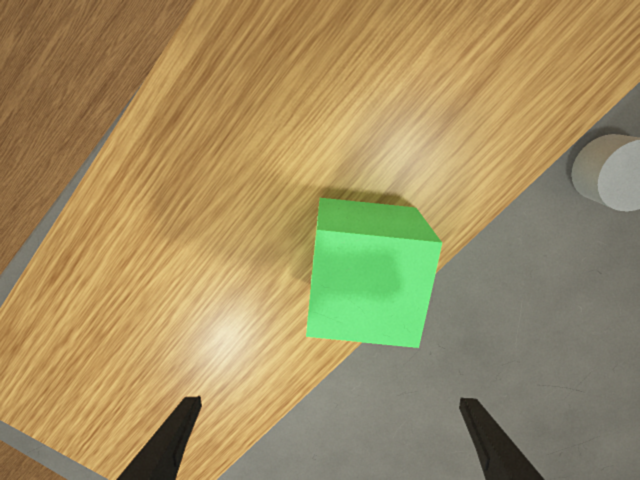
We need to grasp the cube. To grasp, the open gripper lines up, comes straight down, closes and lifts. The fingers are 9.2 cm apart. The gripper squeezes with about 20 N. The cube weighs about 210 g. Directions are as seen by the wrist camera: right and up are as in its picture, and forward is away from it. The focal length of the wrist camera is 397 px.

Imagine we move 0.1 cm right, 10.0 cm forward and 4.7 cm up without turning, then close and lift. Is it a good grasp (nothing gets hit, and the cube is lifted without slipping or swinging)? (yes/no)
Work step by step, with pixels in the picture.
Open fingertips: [251, 258] and [403, 258]
Their height above the table: 2.2 cm
Way in: a finger hits the cube at [417, 284].
Answer: no

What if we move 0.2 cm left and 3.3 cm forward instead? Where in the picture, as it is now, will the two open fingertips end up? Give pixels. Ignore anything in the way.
[219, 370] and [428, 371]

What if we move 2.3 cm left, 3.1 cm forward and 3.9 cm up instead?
[169, 282] and [380, 282]

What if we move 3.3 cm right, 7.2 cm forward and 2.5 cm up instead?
[302, 301] and [473, 301]

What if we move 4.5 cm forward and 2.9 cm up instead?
[230, 300] and [425, 300]
